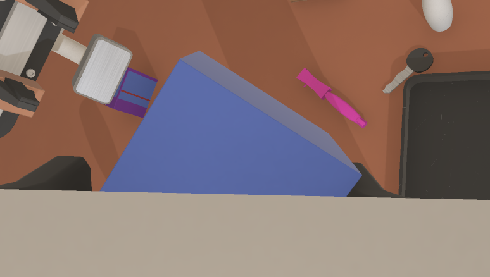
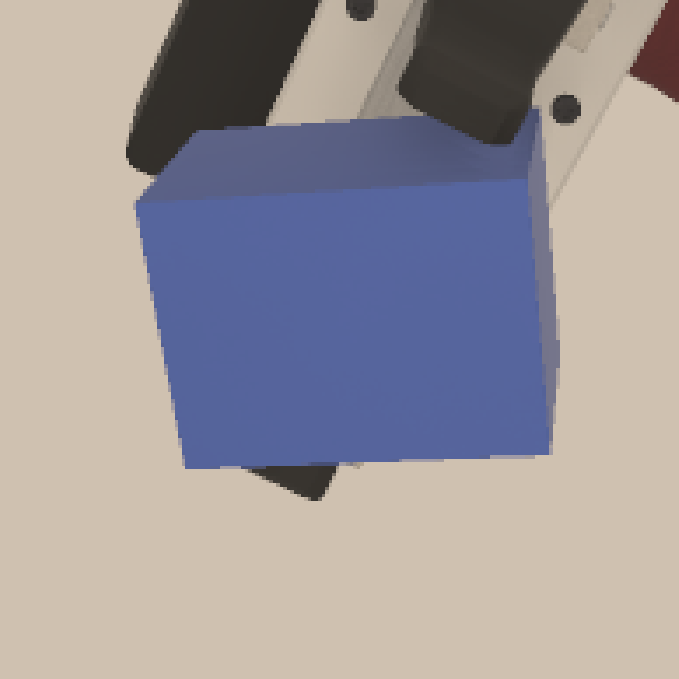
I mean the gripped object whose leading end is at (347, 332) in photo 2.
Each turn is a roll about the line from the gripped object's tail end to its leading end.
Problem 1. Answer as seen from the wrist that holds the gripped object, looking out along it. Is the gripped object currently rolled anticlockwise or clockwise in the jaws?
clockwise

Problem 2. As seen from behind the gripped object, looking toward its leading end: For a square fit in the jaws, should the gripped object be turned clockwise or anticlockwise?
anticlockwise

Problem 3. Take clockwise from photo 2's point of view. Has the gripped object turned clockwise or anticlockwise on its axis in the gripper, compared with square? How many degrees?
anticlockwise, 32°
